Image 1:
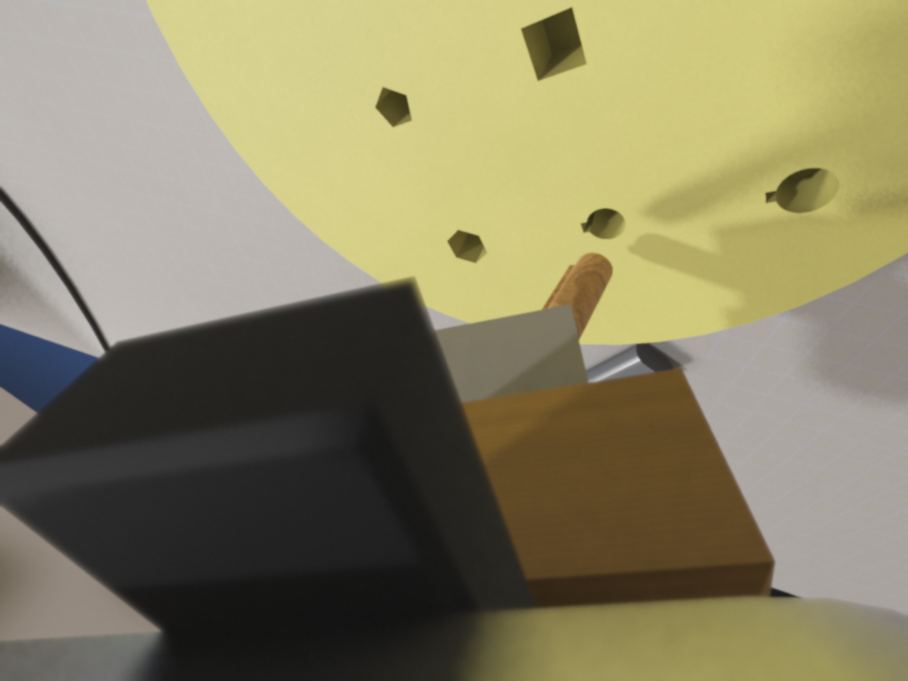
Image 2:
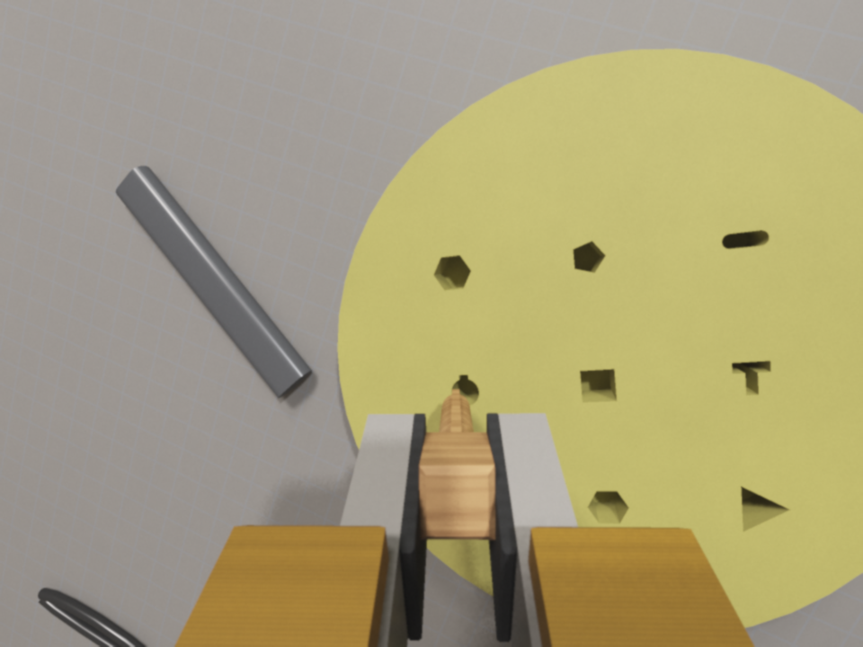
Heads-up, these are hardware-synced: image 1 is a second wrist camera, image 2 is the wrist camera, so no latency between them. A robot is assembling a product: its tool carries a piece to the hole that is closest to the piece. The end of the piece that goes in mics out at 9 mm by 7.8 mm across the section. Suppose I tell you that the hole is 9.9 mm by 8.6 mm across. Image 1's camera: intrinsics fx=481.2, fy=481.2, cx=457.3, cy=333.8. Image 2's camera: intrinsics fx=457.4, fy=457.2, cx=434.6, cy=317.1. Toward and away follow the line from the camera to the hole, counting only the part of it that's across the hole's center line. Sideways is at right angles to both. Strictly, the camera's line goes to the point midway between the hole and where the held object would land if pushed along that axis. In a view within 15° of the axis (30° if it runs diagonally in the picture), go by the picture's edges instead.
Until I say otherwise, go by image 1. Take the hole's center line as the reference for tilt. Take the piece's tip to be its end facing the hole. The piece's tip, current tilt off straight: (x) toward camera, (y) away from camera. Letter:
y
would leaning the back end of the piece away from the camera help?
yes
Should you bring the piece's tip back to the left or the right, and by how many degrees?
The left, 8°
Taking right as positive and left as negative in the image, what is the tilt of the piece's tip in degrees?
8°
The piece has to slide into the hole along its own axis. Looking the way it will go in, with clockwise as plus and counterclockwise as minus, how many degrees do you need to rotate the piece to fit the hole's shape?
-5°
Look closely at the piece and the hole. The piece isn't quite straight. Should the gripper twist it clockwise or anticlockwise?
anticlockwise
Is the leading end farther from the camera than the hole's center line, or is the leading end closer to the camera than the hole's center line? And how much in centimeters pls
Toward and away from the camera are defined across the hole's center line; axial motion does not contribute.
0.0 cm
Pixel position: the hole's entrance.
(605, 224)
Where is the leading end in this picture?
(594, 269)
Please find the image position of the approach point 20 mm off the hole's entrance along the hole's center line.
(590, 284)
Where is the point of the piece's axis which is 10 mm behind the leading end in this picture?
(579, 295)
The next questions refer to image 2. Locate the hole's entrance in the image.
(465, 392)
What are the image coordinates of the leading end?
(455, 407)
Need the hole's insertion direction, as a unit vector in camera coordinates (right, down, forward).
[0.23, -0.12, 0.97]
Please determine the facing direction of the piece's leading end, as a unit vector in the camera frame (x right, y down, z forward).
[0.04, -0.03, 1.00]
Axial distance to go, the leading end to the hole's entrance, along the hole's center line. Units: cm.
1.5 cm
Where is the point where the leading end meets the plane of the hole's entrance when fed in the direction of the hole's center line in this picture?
(465, 392)
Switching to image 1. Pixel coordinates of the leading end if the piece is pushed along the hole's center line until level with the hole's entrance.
(605, 224)
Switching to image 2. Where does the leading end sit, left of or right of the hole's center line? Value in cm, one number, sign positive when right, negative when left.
0.0
